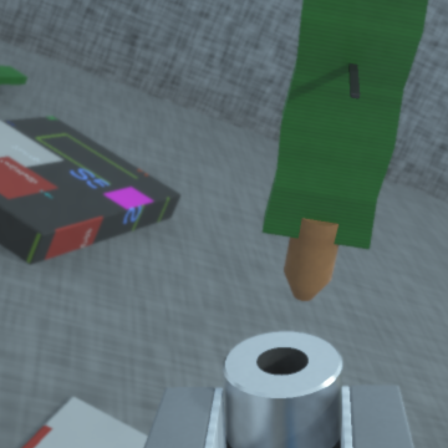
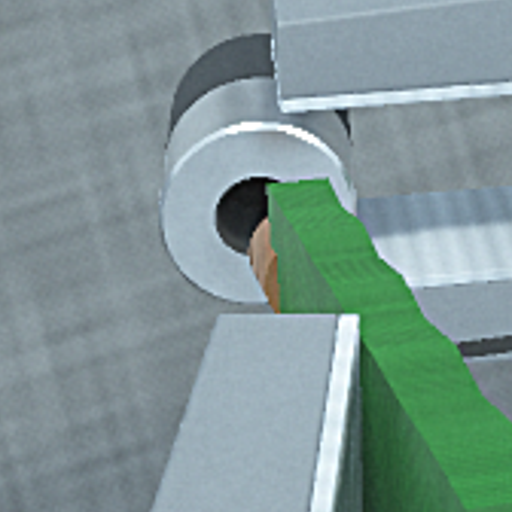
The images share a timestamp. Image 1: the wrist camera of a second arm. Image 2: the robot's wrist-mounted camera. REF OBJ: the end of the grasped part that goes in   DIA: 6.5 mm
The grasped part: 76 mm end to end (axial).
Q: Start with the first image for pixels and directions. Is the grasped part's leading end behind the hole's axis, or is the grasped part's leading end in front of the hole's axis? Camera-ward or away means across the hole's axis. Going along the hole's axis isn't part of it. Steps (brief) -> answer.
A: The first image: leading end at (303, 294), hole at (282, 360)
The second image: leading end at (283, 239), hole at (258, 216)
Let g be the gap along the axis, d the offset away from the first image's camera, and s the offset to the right in the first image
s ≈ 3.0 mm
In the first image it looks 8.5 mm out along the axis: 0.85 g + 0.53 d - 0.01 s = 8.5
In the second image it looks 2.1 mm across the axis (right is positive): -1.0 d - 0.1 s = 2.1
Solving: g = 11.5 mm, d = -2.4 mm
Final answer: In front

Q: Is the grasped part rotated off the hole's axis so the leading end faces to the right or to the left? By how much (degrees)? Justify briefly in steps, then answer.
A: Leading end at (303, 294)
30 mm back along its center line: (346, 90)
If it were straight, that would be at (300, 75)
The difference has a component of 44.1 px to the right
At about 8.29 px/mm, that's 44.1 / 8.29 = 5.3 mm
Its tail end leans asin(5.3 / 30) = 10° that way, so its leading end points to the left
Final answer: Left, 10°

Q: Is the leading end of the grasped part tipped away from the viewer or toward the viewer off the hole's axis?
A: Away

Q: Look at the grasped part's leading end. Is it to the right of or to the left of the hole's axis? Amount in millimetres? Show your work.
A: Leading end at (303, 294), hole at (282, 360)
Gap along the axis ≈ 11.5 mm
Pushed straight in, it lands at (304, 369)
Its miss has a component of 21.3 px to the right
Scale that way ≈ 7.17 px/mm
Offset = 21.3 / 7.17 = 3.0 mm
Final answer: Right, 3.0 mm

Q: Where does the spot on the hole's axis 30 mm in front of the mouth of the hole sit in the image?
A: (278, 159)

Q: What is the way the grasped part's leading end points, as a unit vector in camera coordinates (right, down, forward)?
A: [-0.19, 0.87, 0.45]

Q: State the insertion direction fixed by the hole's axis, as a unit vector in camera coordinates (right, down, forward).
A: [0.00, 0.95, 0.33]

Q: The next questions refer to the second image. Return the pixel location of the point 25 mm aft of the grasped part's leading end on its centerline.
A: (334, 326)

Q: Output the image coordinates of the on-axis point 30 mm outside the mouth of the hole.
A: (254, 391)

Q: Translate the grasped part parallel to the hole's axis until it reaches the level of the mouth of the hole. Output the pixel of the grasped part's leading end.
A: (283, 181)
